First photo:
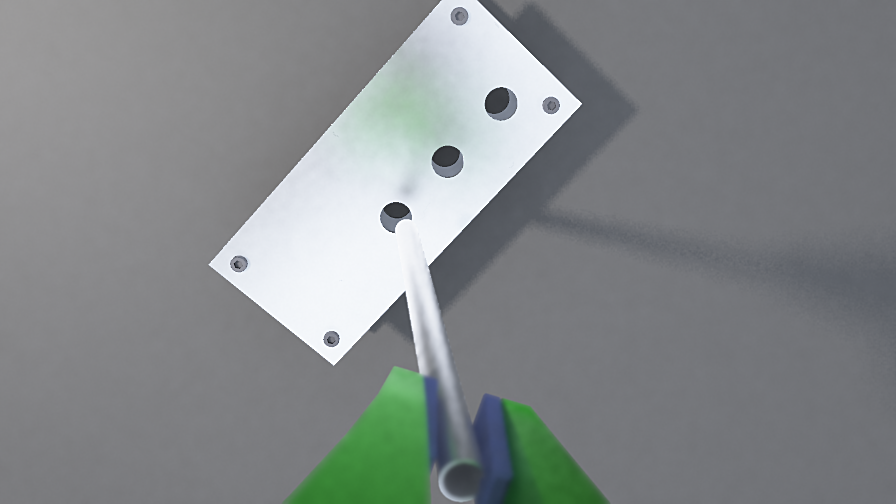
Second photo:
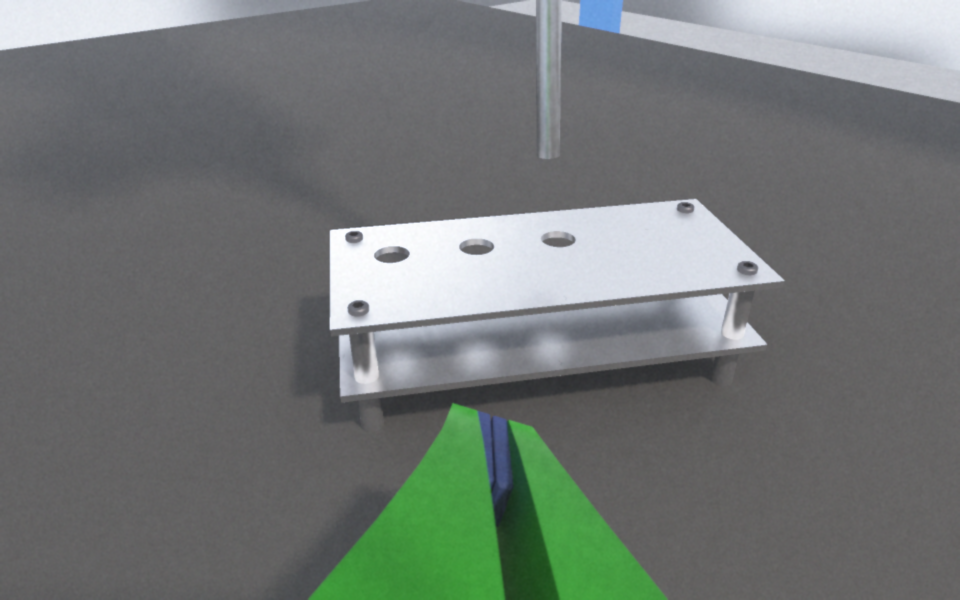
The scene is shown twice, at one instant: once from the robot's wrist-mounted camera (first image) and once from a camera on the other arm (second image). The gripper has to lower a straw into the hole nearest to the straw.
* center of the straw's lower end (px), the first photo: (406, 230)
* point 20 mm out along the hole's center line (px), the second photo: (563, 157)
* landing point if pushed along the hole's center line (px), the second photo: (543, 238)
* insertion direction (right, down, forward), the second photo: [0.01, 0.84, 0.54]
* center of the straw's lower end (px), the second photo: (548, 155)
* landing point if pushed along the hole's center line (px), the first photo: (406, 210)
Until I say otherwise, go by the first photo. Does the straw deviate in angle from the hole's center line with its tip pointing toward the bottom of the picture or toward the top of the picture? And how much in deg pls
1° up
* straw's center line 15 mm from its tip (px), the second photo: (548, 84)
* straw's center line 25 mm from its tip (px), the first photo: (413, 262)
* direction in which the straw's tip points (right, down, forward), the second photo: [0.05, 0.87, 0.49]
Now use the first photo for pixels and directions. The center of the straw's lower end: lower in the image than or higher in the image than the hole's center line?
higher
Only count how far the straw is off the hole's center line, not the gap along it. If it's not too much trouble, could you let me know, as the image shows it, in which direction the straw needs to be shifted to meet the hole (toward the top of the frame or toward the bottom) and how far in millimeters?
Toward the bottom of the frame, 1.9 mm
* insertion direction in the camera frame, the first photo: [-0.05, -0.27, 0.96]
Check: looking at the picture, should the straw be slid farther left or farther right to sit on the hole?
Farther left
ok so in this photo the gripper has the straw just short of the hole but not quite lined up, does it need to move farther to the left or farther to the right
farther to the left
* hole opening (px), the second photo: (558, 239)
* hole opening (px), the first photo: (396, 217)
